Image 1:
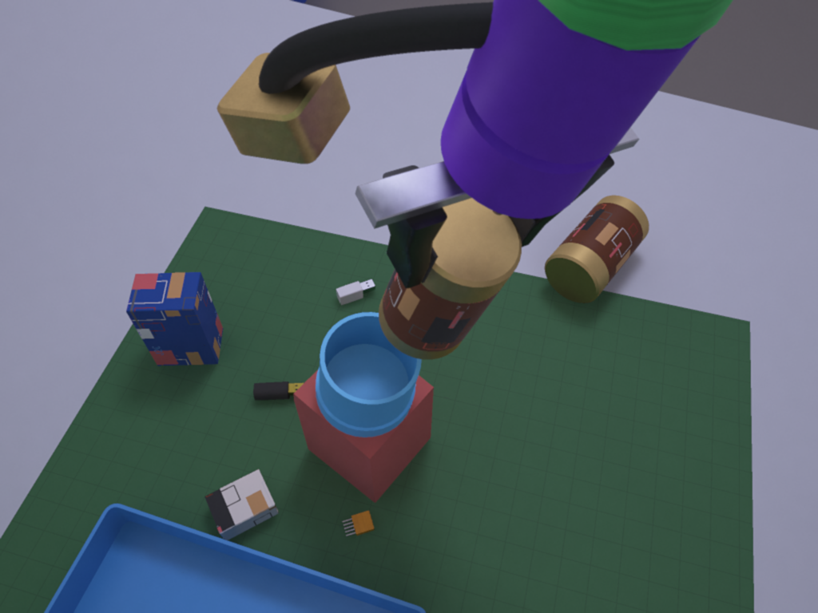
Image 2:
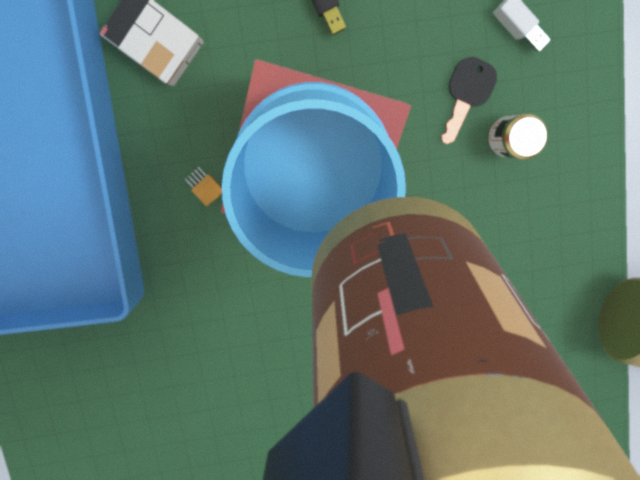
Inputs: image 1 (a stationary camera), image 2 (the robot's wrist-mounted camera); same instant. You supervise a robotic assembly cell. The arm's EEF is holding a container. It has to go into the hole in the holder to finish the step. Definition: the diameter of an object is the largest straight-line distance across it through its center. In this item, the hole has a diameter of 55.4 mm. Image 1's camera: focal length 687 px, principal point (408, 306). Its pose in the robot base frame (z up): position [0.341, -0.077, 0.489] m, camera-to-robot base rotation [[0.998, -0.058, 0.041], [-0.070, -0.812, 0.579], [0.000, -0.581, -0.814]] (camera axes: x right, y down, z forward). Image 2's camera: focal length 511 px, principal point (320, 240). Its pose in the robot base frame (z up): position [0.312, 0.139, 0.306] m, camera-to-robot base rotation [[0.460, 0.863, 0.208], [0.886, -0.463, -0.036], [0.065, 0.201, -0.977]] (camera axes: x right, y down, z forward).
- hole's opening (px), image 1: (371, 356)
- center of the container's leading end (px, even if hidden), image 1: (422, 319)
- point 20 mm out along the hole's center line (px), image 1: (373, 341)
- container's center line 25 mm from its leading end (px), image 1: (433, 299)
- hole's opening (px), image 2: (314, 194)
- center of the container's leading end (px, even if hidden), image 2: (397, 274)
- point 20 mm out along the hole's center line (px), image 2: (314, 212)
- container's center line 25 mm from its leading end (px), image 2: (412, 323)
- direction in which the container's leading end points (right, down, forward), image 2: [-0.02, -0.46, 0.89]
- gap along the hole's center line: 2.2 cm
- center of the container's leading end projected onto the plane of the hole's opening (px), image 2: (387, 247)
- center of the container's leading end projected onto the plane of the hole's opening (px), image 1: (416, 336)
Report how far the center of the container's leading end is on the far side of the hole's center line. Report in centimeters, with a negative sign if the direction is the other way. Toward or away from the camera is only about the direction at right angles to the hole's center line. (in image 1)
2.1
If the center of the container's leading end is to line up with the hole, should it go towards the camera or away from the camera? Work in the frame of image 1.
towards
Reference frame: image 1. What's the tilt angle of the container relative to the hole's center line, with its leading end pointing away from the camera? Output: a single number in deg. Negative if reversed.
1
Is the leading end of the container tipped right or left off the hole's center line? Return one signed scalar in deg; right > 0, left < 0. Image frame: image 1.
-6
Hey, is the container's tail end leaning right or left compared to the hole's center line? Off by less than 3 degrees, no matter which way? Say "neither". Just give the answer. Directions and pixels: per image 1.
right
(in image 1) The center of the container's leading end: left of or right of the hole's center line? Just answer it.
right
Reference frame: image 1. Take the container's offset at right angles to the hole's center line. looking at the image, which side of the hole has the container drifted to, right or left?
right
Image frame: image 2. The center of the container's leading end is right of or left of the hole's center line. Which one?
right
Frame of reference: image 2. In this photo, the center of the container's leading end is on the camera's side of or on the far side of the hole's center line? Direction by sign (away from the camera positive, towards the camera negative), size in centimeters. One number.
2.5
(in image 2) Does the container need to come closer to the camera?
Yes.
